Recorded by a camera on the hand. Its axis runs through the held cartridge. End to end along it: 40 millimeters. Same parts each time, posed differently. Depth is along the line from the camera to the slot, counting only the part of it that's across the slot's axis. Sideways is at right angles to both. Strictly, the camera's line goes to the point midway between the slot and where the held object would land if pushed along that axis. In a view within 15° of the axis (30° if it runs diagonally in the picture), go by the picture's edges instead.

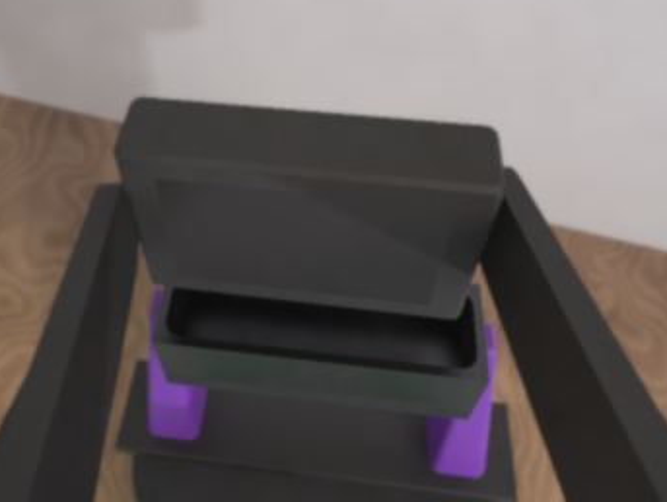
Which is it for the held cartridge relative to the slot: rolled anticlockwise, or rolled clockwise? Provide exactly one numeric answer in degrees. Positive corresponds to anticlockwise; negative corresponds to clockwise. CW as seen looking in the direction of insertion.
-0.5

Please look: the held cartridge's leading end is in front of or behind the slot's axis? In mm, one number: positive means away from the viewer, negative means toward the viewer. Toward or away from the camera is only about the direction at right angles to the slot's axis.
3.3

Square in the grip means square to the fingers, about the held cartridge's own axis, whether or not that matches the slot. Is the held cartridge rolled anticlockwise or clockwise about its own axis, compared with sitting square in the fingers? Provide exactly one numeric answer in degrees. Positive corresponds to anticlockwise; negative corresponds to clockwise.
-9.1

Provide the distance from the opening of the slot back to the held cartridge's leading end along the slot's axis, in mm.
10.0 mm

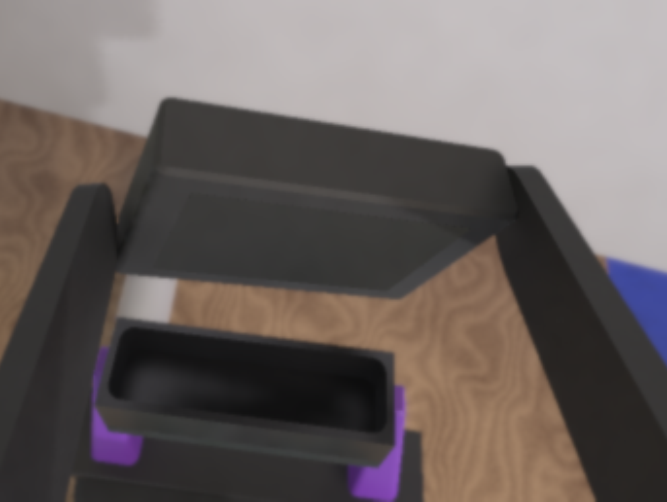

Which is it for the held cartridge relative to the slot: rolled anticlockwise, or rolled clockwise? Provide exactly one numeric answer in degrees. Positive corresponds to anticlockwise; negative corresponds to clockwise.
7.9

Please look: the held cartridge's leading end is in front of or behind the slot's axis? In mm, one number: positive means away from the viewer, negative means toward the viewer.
12.2

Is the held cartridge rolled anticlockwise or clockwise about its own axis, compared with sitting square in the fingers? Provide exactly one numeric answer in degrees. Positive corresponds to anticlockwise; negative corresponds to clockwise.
-0.8

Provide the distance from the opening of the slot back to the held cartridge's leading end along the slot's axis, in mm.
34.3 mm

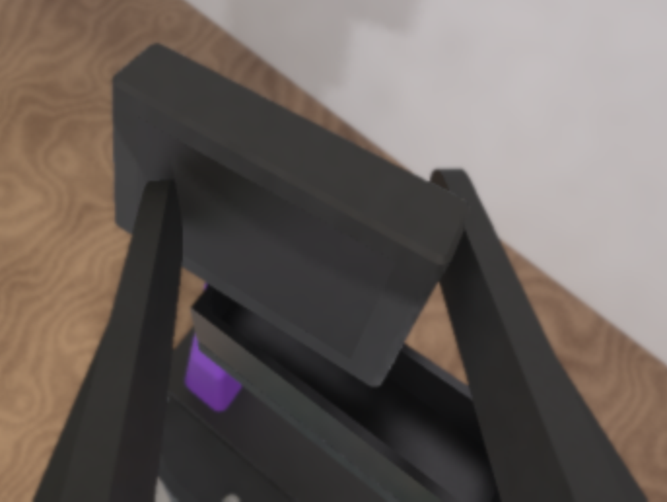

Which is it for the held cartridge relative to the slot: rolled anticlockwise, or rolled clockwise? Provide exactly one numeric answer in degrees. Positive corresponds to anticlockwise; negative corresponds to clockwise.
5.7

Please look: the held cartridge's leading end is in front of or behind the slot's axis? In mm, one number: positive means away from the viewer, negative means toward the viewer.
11.5

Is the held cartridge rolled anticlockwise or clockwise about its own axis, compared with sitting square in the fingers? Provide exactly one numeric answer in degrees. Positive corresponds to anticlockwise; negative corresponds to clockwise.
-31.4

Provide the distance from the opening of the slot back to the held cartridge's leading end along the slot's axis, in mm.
7.1 mm

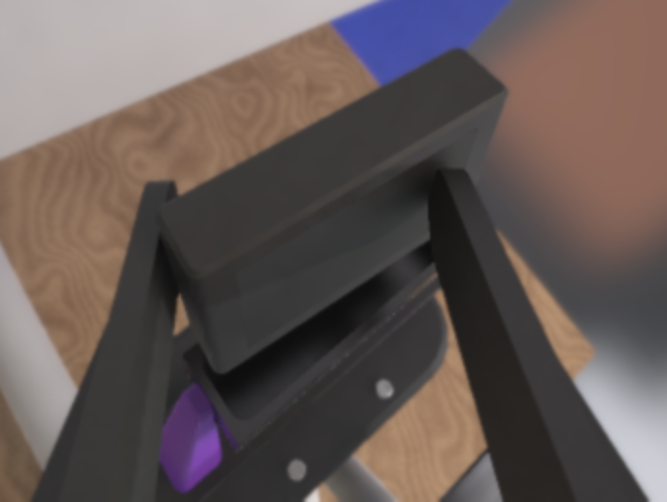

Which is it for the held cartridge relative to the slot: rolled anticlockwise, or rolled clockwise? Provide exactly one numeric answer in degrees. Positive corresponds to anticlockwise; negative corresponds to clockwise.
-5.8

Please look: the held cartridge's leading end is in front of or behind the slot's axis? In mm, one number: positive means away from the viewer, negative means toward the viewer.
0.8

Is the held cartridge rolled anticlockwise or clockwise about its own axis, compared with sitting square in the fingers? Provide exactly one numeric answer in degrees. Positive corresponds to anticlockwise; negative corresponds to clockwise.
30.1

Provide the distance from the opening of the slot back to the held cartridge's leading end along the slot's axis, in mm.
12.1 mm

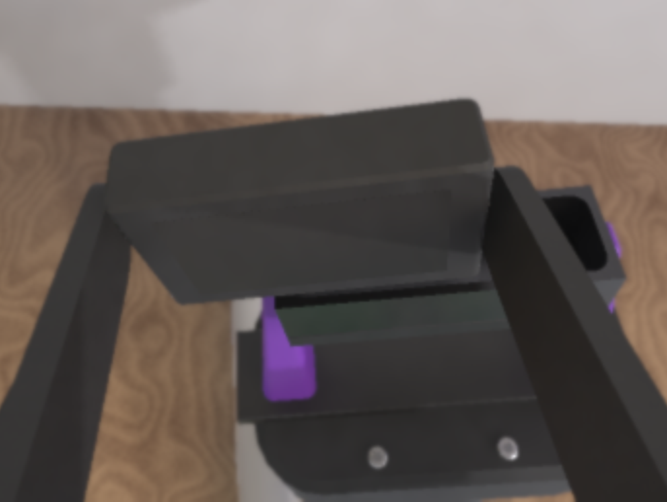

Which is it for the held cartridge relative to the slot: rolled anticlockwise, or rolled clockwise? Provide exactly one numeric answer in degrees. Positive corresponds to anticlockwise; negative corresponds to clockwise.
-0.1

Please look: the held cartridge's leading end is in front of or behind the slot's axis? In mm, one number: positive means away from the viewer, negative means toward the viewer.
-2.4

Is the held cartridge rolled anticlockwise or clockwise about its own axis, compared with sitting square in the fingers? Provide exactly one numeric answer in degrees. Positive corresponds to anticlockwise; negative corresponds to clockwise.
0.1

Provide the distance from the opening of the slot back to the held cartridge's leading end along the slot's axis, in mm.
0.8 mm

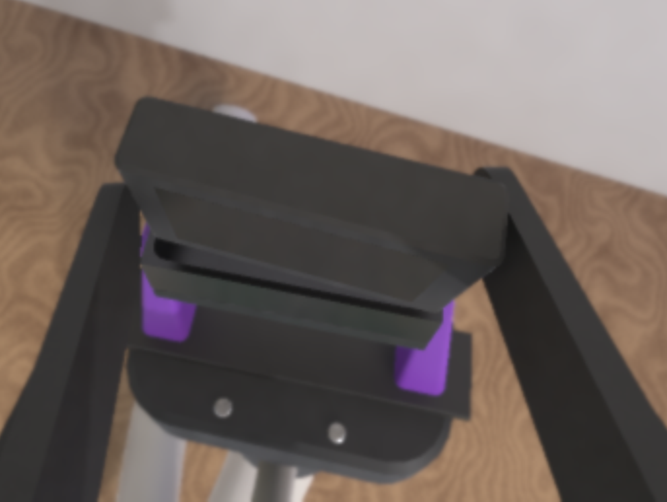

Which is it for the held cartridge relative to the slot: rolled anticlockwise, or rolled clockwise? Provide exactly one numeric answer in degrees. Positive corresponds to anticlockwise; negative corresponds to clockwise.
-3.6

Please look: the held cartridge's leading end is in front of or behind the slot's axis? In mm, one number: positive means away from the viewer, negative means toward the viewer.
-3.4

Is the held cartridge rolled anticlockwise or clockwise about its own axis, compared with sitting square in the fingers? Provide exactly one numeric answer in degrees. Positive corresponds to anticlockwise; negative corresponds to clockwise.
-16.7

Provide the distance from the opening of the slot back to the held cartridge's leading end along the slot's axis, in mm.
12.4 mm

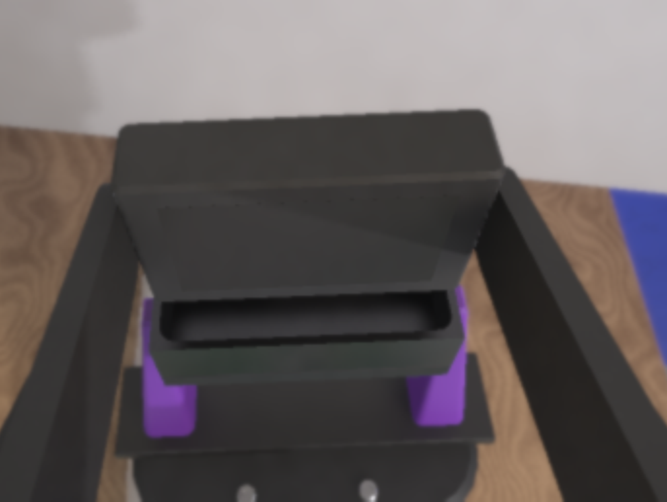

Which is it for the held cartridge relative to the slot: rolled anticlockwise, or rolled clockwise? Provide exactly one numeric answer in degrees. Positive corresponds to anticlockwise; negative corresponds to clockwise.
0.0

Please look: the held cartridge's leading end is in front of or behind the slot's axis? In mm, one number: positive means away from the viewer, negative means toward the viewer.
0.0

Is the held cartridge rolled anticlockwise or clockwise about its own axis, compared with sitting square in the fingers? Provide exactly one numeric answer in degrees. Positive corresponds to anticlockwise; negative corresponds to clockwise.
0.0

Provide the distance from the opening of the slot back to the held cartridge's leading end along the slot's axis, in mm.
16.1 mm
